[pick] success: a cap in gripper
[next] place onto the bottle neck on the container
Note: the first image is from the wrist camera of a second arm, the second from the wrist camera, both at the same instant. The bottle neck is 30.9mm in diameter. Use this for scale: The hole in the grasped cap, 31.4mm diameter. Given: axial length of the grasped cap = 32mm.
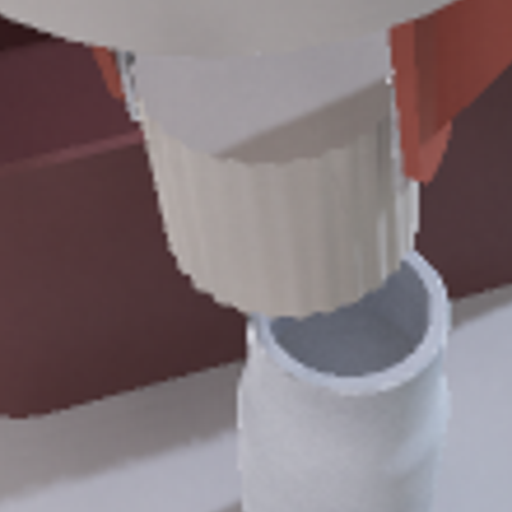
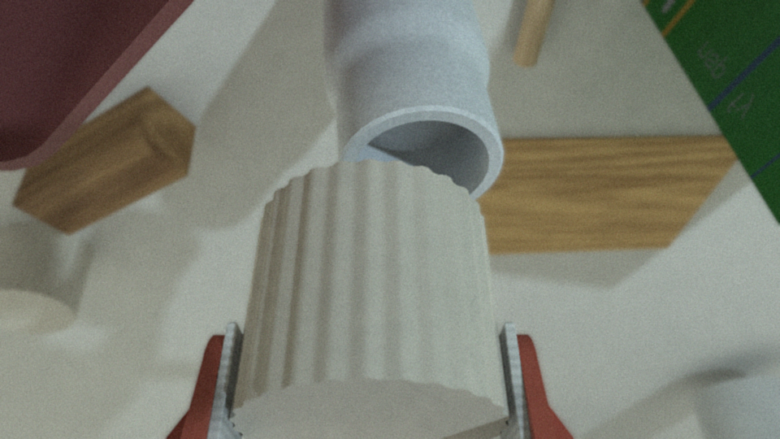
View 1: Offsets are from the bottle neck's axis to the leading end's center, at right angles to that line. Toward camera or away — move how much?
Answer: 5.3 mm toward the camera.

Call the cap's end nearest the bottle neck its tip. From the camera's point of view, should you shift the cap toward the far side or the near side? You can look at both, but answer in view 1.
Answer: The near side

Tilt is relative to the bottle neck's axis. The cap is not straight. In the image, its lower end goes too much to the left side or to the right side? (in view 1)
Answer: right

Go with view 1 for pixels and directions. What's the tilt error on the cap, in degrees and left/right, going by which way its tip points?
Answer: 4° right

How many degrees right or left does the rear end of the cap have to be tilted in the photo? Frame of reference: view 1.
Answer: 4° right.

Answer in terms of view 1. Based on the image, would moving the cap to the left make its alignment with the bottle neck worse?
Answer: Yes

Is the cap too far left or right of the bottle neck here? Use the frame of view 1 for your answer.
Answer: left
